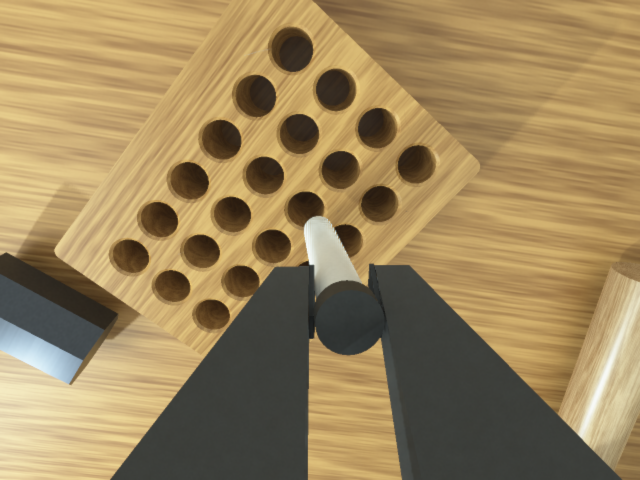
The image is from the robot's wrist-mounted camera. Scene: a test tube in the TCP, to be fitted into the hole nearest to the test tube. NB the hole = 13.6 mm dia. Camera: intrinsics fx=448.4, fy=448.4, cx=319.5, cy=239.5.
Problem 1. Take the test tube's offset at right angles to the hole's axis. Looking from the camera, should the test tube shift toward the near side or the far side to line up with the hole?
Near side
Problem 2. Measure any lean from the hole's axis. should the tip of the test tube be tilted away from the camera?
no
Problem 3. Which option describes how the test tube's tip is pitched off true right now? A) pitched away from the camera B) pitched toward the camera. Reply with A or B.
A
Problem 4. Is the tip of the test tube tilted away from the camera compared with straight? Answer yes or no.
yes
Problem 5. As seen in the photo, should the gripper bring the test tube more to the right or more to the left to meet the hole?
It should bring it more to the left.
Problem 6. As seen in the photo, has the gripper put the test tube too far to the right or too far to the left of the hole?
It has put it too far to the right.
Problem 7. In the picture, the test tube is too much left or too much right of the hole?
Too much right
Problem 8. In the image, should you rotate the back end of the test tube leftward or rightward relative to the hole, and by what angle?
Leftward, 4°
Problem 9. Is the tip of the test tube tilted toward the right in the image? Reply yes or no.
no
